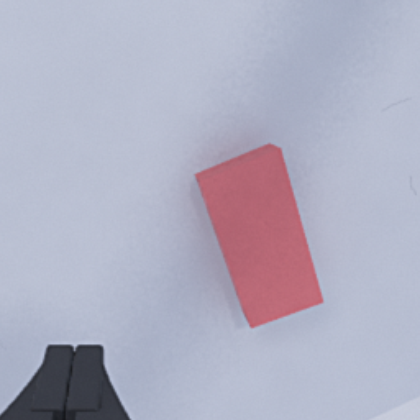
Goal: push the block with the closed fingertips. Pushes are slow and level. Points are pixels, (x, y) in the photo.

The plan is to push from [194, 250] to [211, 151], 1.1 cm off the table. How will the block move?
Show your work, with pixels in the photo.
In the photo, it goes mostly up.
The center of mass is at [260, 239].
The push's line passes left of the center of mass.
Pushing up, left of the center of mass, turns it clockwise.
Answer: It slides, and turns clockwise by about 15° (seen from above).
